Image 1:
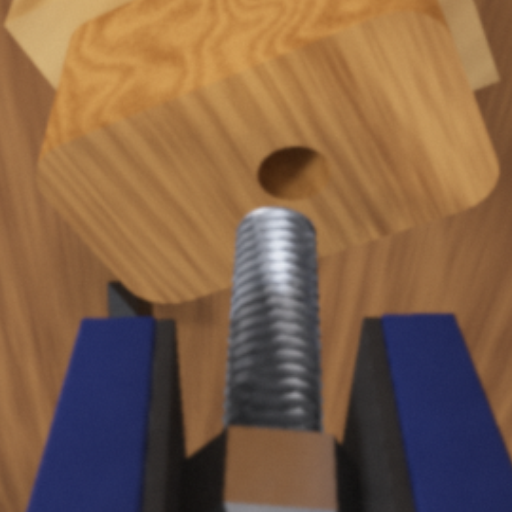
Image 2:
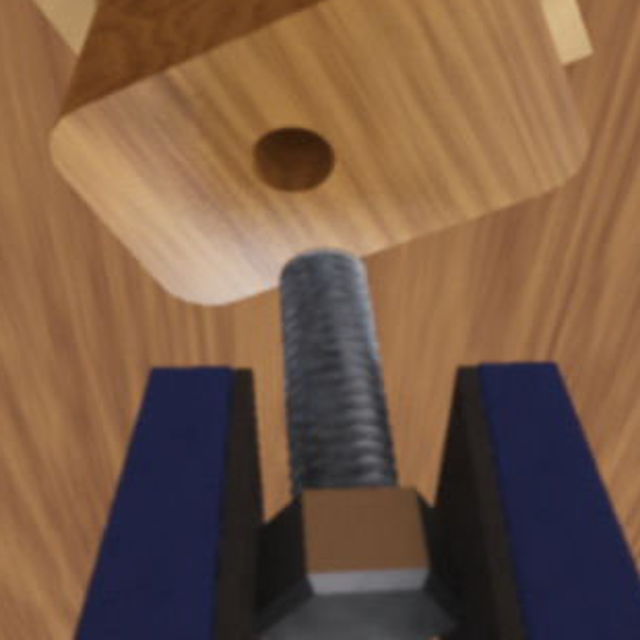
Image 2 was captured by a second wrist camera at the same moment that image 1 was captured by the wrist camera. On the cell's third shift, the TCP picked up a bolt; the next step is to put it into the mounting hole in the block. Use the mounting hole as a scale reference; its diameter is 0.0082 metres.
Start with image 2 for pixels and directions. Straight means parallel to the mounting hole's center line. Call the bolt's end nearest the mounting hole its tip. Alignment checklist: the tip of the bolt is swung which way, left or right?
left

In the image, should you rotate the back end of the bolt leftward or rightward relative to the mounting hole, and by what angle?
Leftward, 4°

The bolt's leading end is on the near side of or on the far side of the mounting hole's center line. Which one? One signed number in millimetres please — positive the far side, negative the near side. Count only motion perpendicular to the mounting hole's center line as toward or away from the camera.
3.4
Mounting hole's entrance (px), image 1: [294, 174]
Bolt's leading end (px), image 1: [276, 232]
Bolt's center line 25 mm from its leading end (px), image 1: [272, 483]
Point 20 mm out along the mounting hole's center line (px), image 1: [308, 322]
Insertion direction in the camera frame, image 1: [-0.02, -0.66, 0.75]
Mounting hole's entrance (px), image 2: [292, 160]
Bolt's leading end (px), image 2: [322, 276]
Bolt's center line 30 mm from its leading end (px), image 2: [359, 623]
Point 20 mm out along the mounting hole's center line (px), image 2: [290, 321]
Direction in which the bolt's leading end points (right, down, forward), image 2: [-0.09, -0.66, 0.75]
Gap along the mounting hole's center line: 12.0 mm
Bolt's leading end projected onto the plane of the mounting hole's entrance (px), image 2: [320, 187]
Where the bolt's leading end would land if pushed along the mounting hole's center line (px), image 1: [270, 151]
